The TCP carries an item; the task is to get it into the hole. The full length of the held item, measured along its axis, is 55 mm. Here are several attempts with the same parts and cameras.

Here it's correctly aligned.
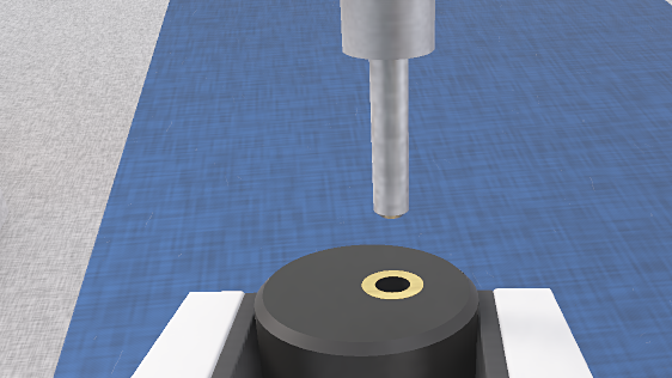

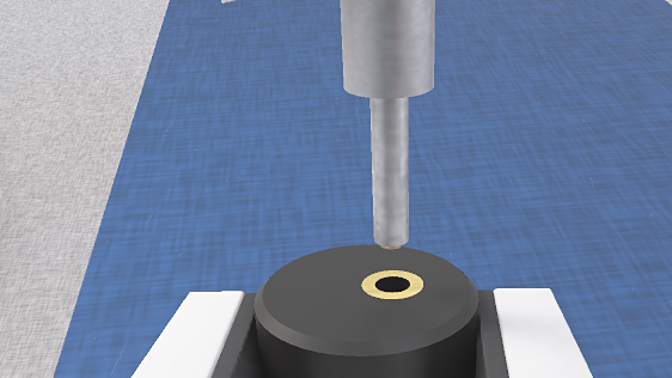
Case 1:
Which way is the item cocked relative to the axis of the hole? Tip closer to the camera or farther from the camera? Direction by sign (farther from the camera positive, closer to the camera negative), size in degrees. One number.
0
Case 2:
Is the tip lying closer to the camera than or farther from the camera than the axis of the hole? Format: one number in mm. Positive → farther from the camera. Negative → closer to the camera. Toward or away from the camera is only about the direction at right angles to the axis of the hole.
0.0
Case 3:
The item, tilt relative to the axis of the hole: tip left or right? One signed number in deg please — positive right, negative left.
0
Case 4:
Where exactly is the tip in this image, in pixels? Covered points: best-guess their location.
x=391, y=244
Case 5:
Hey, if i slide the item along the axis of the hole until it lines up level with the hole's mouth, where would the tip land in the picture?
x=392, y=284
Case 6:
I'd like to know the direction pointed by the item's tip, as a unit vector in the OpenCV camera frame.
[0.02, 0.85, 0.52]

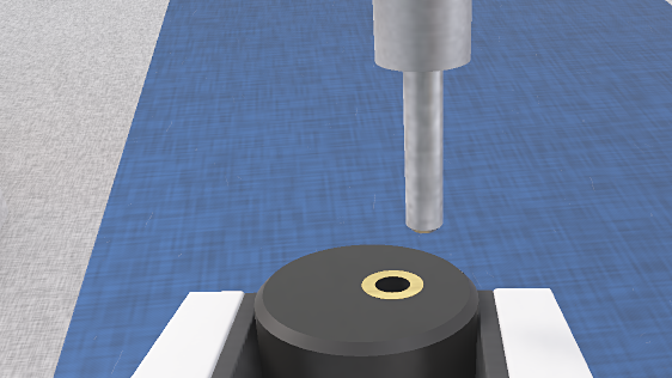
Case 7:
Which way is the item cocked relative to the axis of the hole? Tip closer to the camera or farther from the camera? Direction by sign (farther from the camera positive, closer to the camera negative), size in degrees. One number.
1
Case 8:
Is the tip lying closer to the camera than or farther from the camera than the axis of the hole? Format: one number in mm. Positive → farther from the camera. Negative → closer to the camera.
-3.5
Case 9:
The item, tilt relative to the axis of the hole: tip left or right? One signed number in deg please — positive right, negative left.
1
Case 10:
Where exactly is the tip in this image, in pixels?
x=424, y=228
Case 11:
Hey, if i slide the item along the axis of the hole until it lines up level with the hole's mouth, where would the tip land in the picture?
x=424, y=298
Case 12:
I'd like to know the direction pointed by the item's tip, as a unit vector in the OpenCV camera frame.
[0.03, 0.85, 0.53]

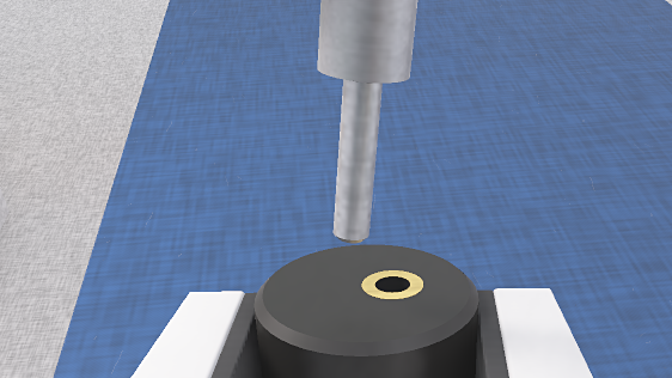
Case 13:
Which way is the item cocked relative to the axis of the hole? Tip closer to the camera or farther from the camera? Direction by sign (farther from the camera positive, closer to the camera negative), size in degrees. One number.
-3
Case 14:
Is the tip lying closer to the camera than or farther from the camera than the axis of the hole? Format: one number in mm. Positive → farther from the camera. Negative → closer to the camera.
-2.6
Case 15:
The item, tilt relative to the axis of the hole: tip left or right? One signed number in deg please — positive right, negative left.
-7
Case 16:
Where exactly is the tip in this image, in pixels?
x=350, y=238
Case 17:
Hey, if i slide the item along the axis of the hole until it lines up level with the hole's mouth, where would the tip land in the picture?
x=353, y=296
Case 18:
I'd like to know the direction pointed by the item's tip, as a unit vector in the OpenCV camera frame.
[-0.09, 0.87, 0.48]

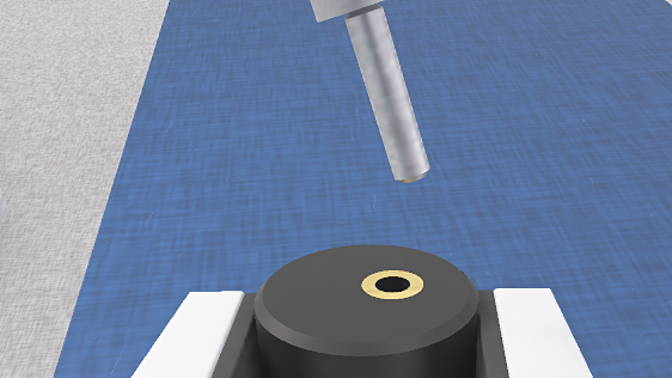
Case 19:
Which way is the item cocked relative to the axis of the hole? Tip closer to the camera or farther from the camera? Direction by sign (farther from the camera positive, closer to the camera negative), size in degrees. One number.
-8
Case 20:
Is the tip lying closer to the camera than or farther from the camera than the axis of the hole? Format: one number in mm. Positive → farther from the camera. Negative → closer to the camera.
-1.9
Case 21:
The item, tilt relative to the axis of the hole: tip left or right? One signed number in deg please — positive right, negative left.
17
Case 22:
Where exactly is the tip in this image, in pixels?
x=413, y=178
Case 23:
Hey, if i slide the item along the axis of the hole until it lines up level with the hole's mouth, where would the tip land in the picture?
x=414, y=292
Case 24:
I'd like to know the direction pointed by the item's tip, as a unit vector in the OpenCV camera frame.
[0.30, 0.88, 0.37]

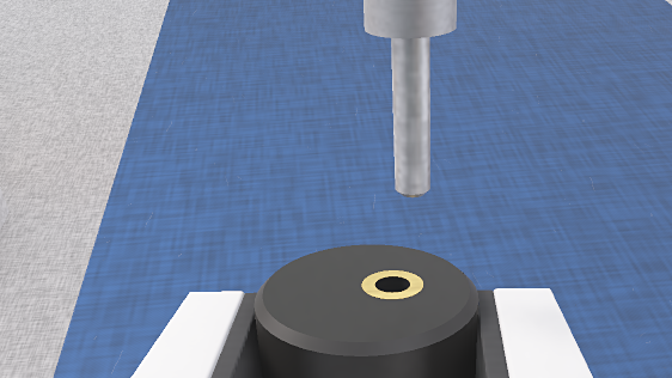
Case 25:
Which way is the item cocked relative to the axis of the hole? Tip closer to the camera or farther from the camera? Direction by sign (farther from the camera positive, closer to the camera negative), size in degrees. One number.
1
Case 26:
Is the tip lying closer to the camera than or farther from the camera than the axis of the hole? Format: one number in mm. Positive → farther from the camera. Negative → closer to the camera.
1.9
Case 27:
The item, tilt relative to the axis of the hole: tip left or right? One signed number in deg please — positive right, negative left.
1
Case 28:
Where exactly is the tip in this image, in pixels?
x=412, y=192
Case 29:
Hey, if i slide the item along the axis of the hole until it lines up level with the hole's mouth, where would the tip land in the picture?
x=413, y=277
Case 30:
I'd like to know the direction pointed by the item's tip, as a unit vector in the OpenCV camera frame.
[0.03, 0.84, 0.54]

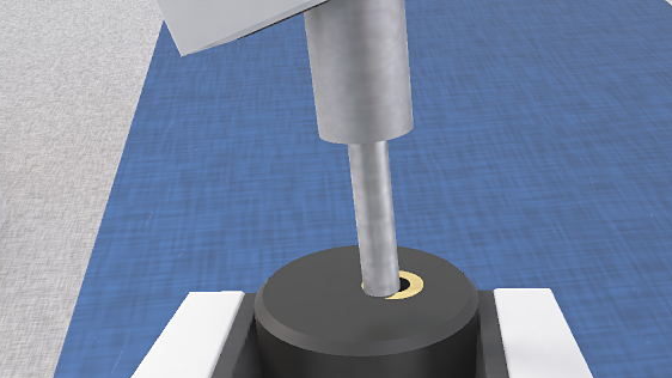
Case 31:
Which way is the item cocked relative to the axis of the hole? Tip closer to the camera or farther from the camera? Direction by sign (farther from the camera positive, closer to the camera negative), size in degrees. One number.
-2
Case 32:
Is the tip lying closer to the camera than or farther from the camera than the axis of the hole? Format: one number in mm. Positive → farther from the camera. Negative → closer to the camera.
-7.3
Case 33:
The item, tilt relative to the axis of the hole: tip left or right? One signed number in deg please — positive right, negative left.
4
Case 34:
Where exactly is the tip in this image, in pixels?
x=382, y=293
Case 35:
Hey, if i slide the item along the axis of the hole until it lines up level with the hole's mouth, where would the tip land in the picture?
x=383, y=315
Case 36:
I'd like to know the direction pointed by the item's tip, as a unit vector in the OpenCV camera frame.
[0.09, 0.87, 0.49]

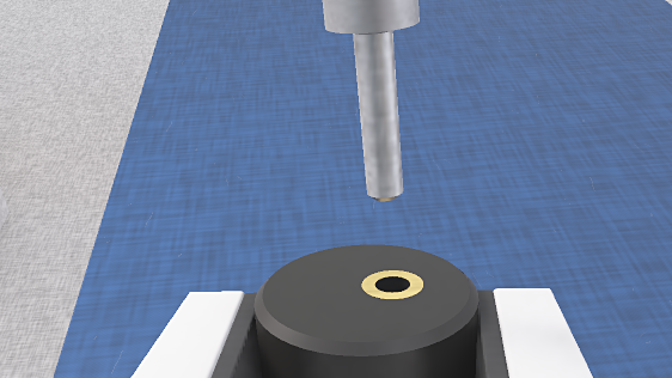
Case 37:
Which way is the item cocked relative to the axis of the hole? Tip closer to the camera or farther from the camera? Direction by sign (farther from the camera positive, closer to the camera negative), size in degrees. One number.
-2
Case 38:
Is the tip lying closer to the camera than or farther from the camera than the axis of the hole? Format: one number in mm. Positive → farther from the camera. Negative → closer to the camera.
-1.4
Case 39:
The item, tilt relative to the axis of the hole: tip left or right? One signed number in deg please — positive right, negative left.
3
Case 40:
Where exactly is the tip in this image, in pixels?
x=385, y=196
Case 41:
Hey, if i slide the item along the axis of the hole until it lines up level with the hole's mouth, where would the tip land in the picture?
x=387, y=290
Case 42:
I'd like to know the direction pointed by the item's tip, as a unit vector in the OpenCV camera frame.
[0.07, 0.86, 0.50]
